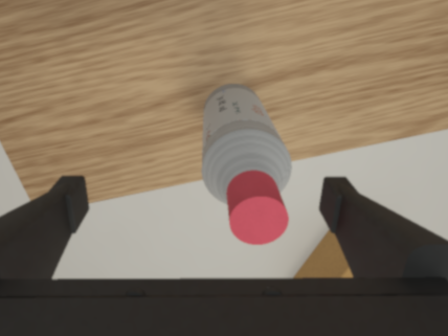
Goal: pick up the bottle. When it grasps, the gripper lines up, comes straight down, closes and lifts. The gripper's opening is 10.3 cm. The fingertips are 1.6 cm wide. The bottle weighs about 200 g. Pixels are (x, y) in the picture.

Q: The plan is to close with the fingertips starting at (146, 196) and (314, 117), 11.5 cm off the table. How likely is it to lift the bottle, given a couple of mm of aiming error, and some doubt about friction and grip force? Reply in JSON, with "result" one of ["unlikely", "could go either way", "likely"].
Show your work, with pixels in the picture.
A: Way in: clear.
The fingers overlap it by 2.8 cm from their tips.
They meet a corner or a slope.
That's too steep for friction to hold.
Answer: {"result": "unlikely"}
